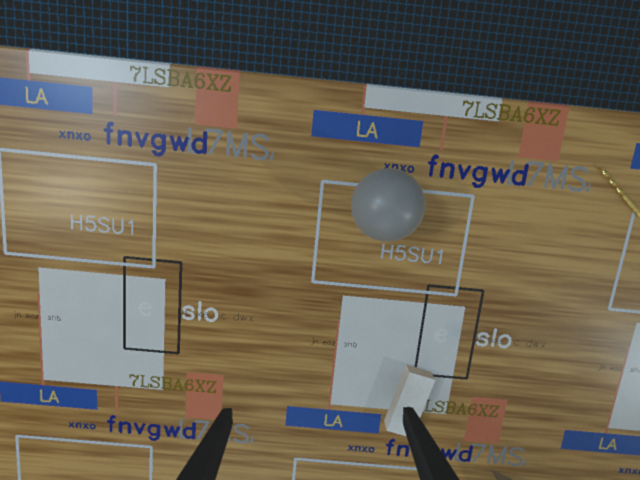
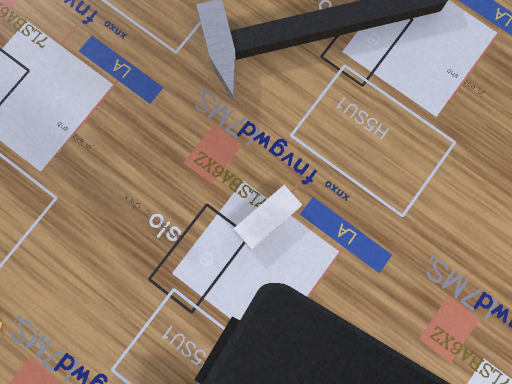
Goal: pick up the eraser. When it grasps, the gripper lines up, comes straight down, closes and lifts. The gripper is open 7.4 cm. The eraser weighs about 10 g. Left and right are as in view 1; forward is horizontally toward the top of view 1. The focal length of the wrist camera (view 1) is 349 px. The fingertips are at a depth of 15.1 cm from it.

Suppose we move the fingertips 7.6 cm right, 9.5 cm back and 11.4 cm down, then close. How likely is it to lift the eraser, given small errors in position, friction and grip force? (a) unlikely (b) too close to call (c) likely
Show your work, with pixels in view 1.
Open fingertips: [367, 425] and [458, 424]
Their height above the table: 0.8 cm
Way in: clear.
The fingers overlap it by 0.4 cm from their tips.
Width at the pads: 2.2 cm
Once gripped, the pads press on it head-on.
Weight: about 10 g
Center of mass: [408, 401], 2.2 cm horizontally from the middle of where it's gripped
The pads can hold that.
Answer: c
